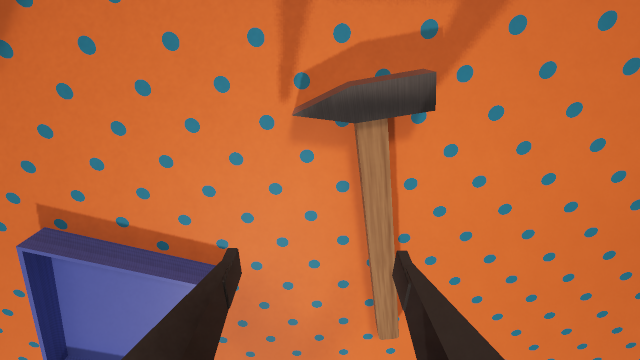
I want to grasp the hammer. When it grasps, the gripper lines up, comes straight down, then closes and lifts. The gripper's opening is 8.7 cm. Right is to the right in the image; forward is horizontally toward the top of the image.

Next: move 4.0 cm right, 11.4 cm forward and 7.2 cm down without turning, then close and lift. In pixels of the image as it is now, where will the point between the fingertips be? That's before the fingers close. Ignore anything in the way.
[382, 37]

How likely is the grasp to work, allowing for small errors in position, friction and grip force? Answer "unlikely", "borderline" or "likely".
unlikely
